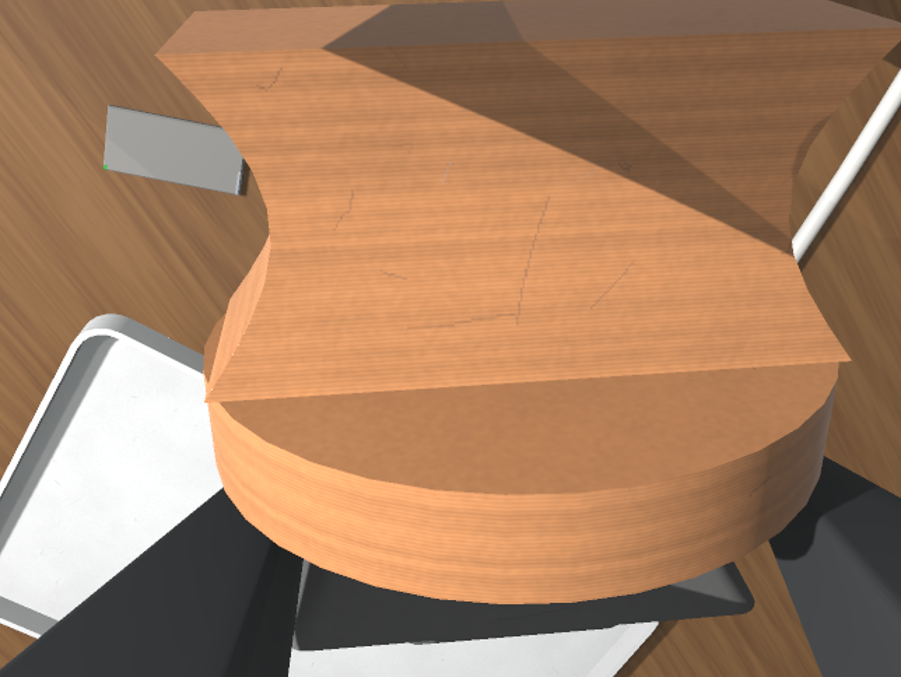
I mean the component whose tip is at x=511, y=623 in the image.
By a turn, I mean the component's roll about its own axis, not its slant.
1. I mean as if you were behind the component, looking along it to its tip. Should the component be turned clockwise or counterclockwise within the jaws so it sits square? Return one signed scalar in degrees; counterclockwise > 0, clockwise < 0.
-5
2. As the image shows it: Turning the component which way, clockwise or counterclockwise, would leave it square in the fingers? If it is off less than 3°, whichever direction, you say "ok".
clockwise
